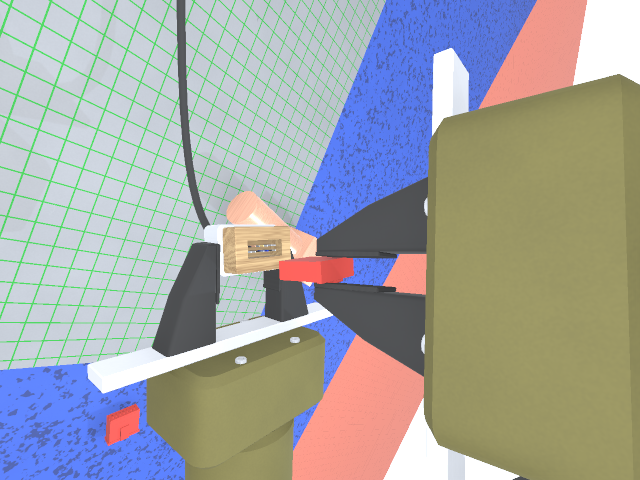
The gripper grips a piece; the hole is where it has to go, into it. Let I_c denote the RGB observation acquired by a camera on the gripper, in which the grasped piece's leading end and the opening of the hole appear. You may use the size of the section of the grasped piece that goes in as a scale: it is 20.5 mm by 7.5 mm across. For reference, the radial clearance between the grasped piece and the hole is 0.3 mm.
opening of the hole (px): (265, 248)
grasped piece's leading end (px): (295, 267)
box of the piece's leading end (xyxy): [278, 256, 311, 279]
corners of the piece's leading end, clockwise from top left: (278, 261), (310, 256), (311, 273), (279, 279)
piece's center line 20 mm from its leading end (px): (334, 268)
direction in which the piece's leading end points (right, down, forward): [-0.79, 0.02, 0.61]
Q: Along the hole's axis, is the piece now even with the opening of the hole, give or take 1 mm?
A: no
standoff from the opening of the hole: 2.3 cm
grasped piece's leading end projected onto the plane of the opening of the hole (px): (259, 265)
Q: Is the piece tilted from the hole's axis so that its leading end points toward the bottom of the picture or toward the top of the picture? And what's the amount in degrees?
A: down, 0.4°
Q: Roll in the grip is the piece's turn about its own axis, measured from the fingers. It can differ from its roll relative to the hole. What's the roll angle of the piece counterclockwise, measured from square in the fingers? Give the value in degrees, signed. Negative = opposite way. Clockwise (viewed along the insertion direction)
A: +8.6
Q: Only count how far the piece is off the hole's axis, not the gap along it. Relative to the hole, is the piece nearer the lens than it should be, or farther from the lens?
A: Nearer
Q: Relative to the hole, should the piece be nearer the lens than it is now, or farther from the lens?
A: Farther
